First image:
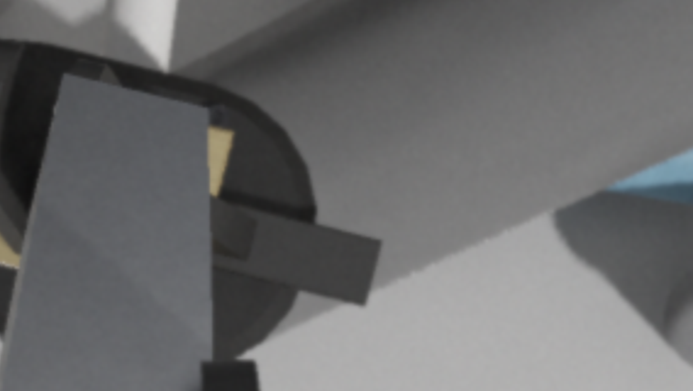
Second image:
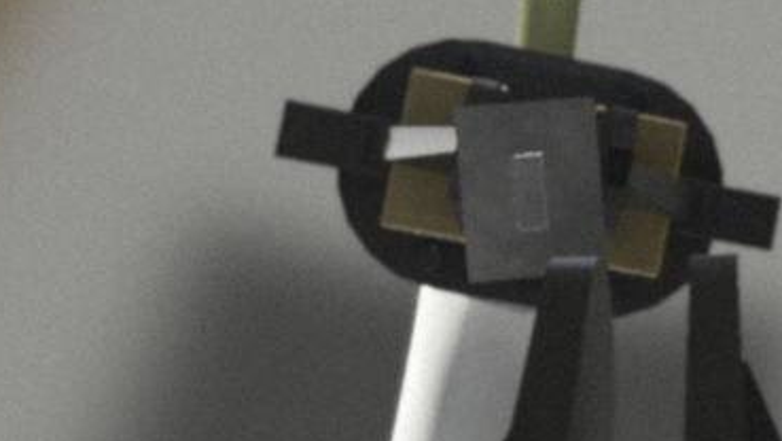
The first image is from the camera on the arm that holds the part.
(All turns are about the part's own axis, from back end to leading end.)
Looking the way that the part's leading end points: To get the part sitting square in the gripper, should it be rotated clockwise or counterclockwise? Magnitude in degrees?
16° counterclockwise

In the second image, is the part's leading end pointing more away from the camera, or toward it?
toward

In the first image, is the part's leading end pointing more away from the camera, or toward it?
away
